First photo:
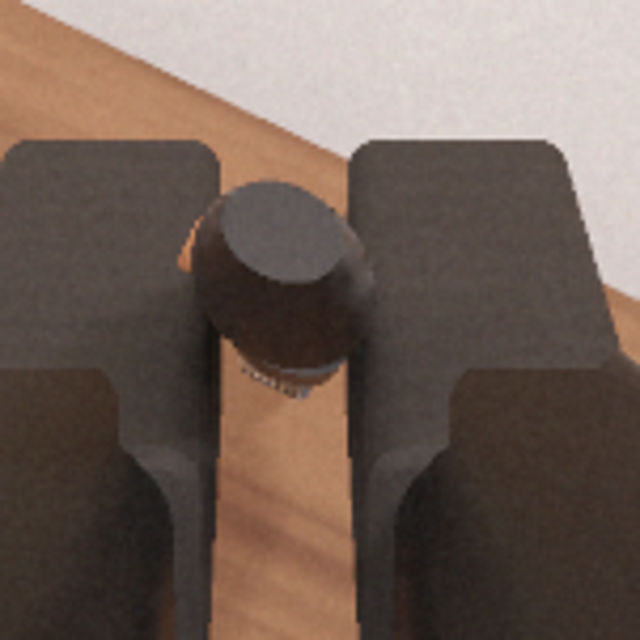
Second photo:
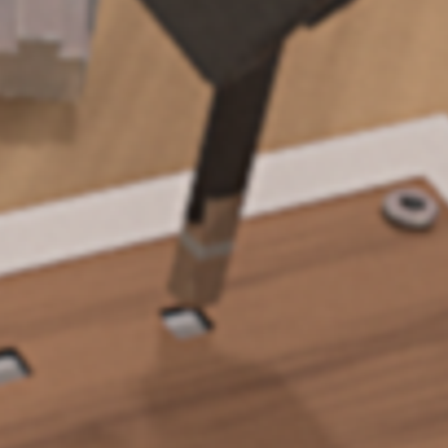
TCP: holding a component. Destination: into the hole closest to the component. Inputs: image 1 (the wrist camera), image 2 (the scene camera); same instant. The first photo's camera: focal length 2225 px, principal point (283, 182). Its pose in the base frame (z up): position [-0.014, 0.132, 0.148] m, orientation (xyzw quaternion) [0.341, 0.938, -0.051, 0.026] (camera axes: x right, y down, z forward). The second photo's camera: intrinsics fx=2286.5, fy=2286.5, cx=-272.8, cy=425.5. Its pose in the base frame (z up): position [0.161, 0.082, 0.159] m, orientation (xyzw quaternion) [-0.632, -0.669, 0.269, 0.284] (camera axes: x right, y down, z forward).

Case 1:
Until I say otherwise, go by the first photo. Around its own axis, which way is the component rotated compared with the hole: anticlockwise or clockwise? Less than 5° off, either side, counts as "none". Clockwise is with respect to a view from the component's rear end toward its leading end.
none

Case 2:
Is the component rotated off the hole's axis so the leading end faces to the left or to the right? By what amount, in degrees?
left, 5°

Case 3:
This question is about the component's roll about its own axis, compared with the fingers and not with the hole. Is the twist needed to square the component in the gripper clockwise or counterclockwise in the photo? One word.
counterclockwise

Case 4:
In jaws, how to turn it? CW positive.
-26°

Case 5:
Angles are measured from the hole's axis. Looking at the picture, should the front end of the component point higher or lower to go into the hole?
higher
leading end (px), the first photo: (283, 354)
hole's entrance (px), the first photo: (287, 354)
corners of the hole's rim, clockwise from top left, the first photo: (270, 304), (337, 337), (304, 403), (238, 370)
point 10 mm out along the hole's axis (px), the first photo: (272, 353)
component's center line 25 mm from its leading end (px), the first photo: (283, 335)
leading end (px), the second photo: (192, 296)
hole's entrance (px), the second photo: (186, 319)
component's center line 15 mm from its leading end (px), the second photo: (225, 163)
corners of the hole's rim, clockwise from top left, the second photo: (155, 310), (195, 300), (218, 329), (178, 339)
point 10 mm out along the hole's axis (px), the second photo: (206, 238)
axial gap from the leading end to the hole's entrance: 2.9 mm
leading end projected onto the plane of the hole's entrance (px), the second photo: (187, 319)
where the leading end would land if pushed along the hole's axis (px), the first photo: (287, 354)

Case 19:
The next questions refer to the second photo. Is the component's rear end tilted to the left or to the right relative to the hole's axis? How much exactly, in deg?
0°

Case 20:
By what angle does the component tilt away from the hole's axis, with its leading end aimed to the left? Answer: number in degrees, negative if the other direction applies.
0
